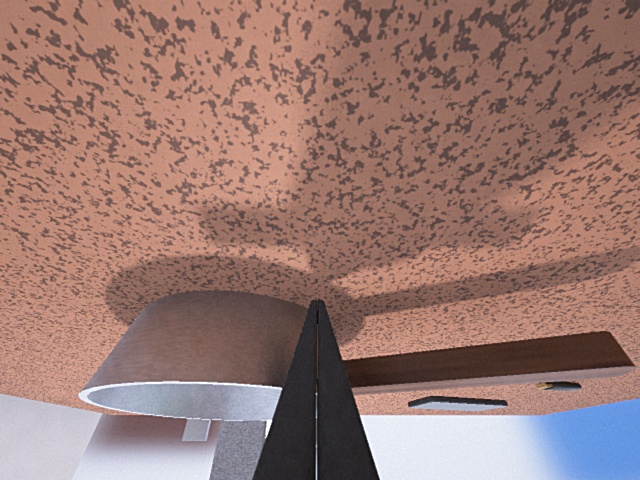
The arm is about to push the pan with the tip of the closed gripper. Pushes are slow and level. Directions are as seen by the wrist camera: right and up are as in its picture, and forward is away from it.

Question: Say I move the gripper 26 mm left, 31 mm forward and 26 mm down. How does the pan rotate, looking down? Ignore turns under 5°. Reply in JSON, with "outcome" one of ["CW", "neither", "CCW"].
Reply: {"outcome": "neither"}

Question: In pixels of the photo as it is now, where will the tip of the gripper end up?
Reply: [276, 332]

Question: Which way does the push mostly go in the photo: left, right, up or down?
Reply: left

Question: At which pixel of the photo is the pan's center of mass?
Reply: [248, 356]

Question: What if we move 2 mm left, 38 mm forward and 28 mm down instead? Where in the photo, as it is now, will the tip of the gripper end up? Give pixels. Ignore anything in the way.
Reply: [315, 331]

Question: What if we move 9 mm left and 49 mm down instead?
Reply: [299, 398]

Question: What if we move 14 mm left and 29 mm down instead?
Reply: [290, 359]
